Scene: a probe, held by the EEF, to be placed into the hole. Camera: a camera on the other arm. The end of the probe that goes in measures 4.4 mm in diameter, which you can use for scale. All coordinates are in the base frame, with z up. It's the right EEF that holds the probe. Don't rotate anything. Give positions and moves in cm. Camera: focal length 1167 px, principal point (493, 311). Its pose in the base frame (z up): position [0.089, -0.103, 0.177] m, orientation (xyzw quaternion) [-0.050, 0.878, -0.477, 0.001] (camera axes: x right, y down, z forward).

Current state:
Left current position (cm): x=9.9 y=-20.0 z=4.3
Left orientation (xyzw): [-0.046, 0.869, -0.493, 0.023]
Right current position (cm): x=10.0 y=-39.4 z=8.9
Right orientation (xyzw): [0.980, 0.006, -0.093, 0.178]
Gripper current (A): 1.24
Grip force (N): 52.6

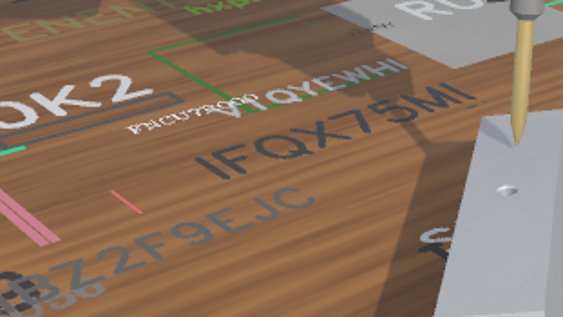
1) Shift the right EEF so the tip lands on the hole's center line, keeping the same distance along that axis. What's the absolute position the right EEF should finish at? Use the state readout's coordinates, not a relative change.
x=10.1 y=-37.1 z=8.9
